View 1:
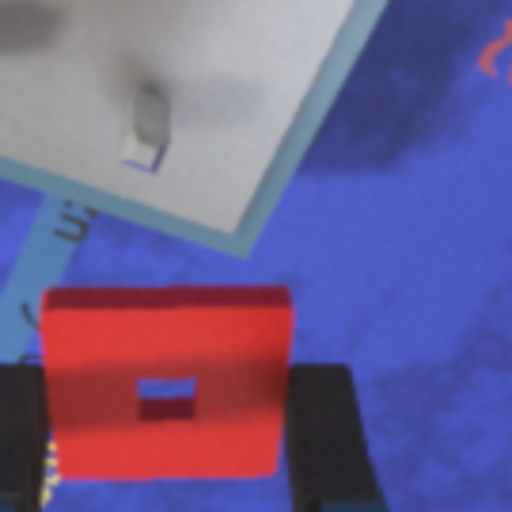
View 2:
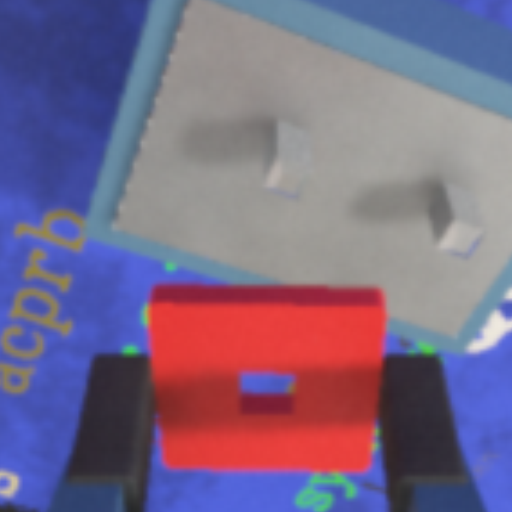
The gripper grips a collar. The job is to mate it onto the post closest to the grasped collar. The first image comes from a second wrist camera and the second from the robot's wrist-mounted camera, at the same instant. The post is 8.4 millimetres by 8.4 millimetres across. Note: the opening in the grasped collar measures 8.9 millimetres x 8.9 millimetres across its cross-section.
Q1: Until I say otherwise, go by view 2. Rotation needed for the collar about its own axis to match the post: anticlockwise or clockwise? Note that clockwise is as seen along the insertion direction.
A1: Clockwise

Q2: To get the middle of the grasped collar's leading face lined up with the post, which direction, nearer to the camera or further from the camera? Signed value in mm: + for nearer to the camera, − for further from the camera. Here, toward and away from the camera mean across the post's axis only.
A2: -2.4

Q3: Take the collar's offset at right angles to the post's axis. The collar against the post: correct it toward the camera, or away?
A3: away

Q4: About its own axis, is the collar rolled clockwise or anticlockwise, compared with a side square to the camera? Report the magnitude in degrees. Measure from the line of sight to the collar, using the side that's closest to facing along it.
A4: Anticlockwise, 1.5°

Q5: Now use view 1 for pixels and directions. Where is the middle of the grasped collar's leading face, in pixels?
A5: (166, 376)

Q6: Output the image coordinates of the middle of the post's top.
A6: (144, 155)

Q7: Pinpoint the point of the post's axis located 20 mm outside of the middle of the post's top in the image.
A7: (142, 210)

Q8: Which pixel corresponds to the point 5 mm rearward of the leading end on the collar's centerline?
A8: (167, 398)

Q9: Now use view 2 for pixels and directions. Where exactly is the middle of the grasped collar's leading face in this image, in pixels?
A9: (267, 372)

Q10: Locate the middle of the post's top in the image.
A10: (288, 183)

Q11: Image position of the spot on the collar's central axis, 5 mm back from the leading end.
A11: (266, 392)

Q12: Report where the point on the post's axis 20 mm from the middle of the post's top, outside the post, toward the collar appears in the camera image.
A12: (289, 235)

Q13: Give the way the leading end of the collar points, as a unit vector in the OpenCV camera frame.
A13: [0.02, -0.67, 0.74]

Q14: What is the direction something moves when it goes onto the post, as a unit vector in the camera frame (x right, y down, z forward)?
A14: [0.00, -0.69, 0.72]

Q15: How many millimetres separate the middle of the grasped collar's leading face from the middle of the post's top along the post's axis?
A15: 63.3 mm

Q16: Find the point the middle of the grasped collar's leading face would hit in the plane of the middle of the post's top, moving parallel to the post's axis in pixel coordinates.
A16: (267, 173)

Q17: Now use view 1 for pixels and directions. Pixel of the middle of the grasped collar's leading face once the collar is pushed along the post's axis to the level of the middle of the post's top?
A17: (166, 165)

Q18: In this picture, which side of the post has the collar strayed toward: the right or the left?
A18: It has strayed toward the right.

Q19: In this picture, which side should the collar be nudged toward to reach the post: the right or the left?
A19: It should be nudged toward the left.

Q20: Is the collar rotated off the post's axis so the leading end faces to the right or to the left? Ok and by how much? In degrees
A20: Left, 1.4°
